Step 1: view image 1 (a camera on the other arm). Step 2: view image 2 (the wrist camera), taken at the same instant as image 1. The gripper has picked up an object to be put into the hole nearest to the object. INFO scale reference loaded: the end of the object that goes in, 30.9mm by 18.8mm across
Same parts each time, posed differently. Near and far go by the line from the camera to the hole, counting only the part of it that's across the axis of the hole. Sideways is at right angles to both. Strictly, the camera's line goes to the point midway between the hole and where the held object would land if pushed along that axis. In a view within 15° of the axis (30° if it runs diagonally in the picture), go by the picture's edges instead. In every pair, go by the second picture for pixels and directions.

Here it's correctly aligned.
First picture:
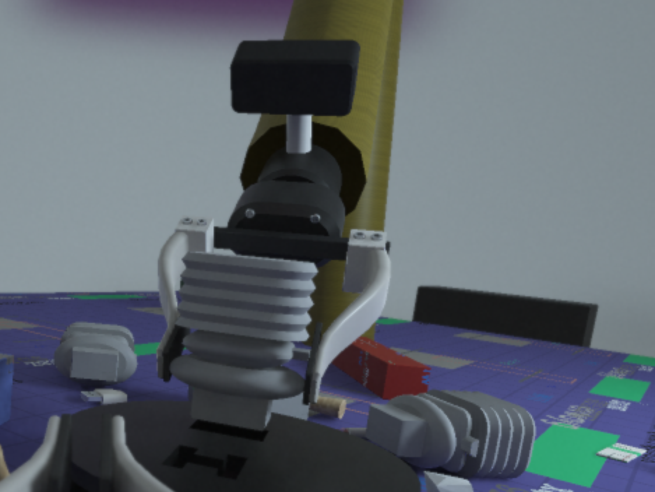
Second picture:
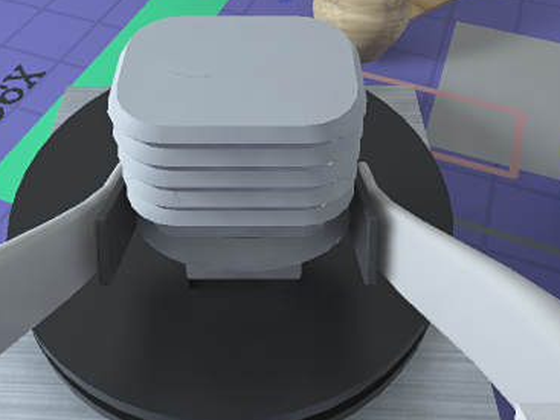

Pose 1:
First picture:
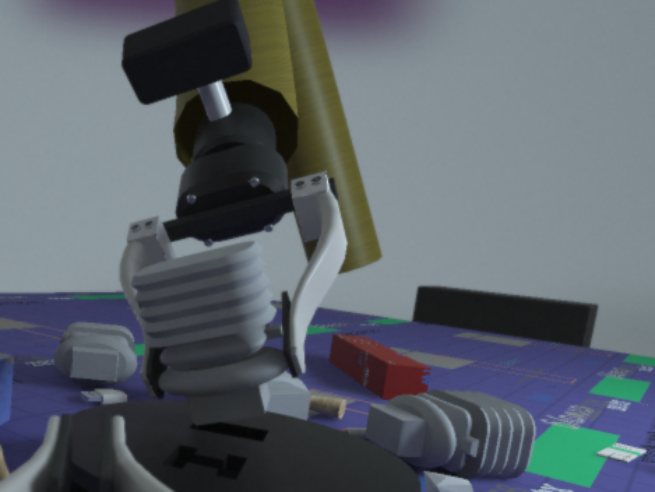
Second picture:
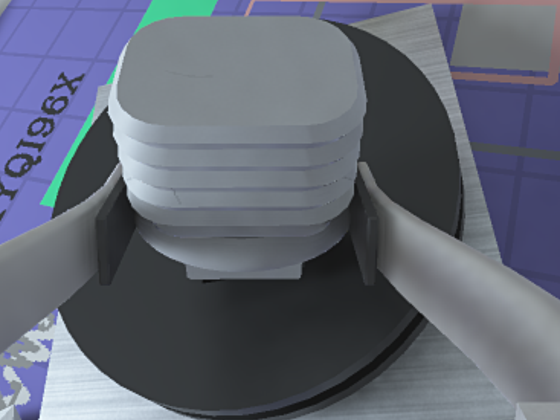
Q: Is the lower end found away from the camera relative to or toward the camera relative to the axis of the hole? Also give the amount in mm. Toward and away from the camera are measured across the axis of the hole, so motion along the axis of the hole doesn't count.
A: Toward, 4 mm
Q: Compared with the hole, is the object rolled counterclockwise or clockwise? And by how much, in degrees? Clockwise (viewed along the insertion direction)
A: Counterclockwise, 0.2°
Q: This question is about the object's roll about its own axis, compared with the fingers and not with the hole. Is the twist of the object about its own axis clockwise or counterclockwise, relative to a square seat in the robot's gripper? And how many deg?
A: Counterclockwise, 0.2°
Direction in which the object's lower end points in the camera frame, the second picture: [0.00, 0.74, 0.68]
